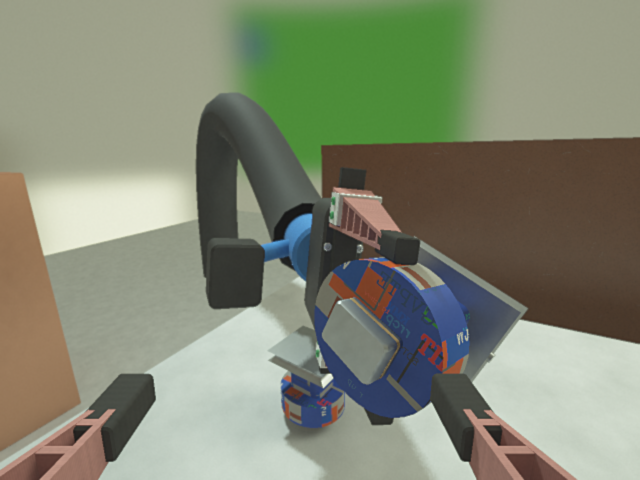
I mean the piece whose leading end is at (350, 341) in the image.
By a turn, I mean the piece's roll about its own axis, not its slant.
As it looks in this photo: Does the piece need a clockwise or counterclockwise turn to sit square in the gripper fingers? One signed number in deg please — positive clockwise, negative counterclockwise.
-20
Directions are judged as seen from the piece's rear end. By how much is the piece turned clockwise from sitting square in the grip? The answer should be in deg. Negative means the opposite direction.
-20
